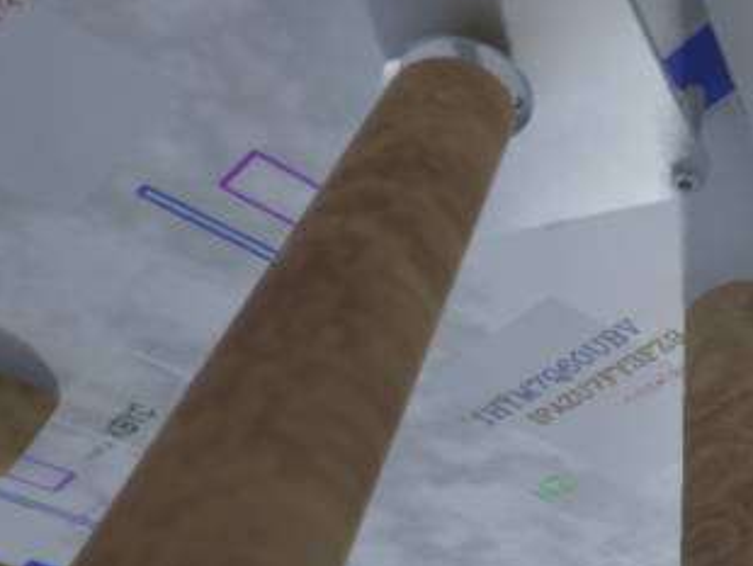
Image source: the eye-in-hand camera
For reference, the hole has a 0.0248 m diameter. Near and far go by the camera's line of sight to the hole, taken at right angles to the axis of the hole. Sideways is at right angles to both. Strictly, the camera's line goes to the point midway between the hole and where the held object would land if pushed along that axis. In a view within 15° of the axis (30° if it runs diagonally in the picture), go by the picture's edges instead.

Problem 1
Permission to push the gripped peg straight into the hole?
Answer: Not yet. Tilt the gripped peg's rear end 8° away from the camera, pivoting on its tip. Then push it straight in.
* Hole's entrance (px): (459, 94)
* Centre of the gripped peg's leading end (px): (450, 111)
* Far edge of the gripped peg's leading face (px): (429, 157)
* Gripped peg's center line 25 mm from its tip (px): (406, 198)
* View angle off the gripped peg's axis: 38°
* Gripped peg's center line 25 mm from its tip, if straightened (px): (404, 214)
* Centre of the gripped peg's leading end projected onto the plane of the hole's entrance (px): (459, 93)
